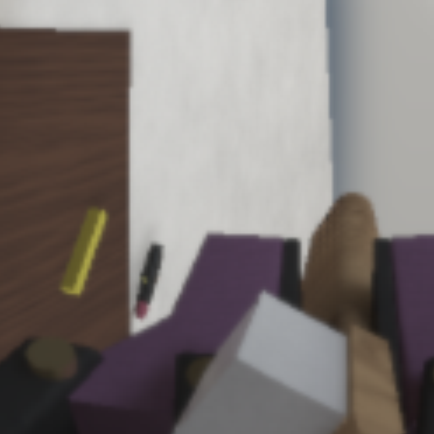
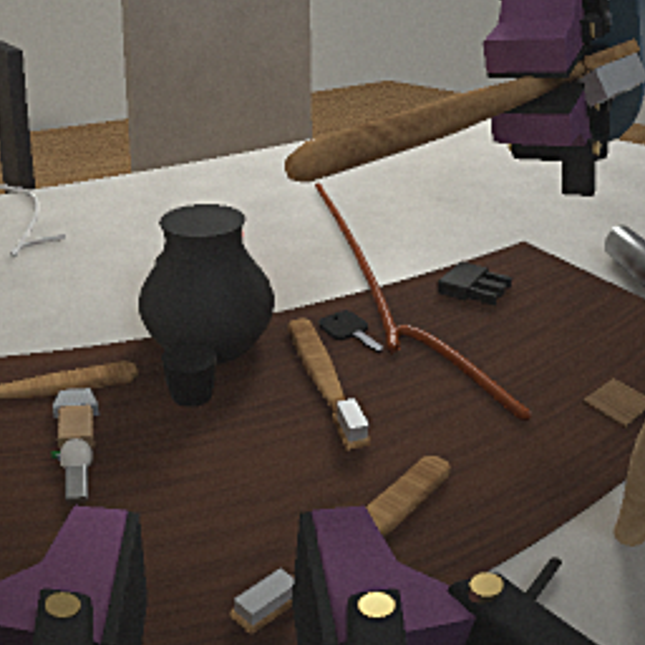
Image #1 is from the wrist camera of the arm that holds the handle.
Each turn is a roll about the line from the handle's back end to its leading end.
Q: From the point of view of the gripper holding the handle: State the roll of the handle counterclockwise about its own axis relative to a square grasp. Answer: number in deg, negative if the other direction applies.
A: -31.8

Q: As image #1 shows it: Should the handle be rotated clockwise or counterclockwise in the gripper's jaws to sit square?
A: Counterclockwise

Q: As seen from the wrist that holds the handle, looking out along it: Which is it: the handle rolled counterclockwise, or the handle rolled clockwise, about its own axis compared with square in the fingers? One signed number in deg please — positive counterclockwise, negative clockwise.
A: -31.8

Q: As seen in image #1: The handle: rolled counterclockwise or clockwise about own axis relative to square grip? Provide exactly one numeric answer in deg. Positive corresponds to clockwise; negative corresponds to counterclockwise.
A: 31.8

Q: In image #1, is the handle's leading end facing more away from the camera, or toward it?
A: Away
